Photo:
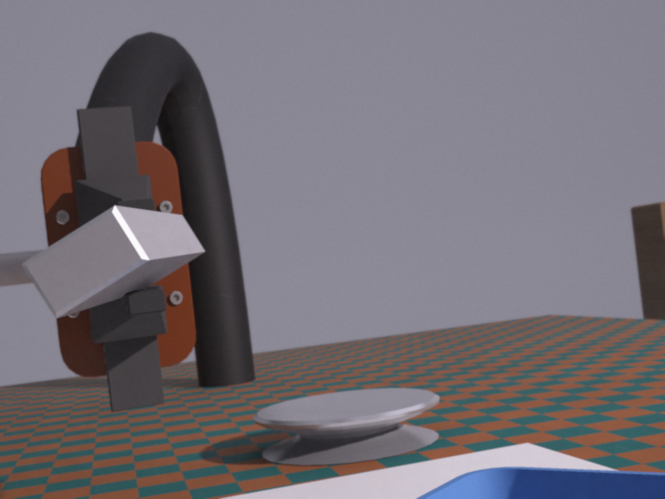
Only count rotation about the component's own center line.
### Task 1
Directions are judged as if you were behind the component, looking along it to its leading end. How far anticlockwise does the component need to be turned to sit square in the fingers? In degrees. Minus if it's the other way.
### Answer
26
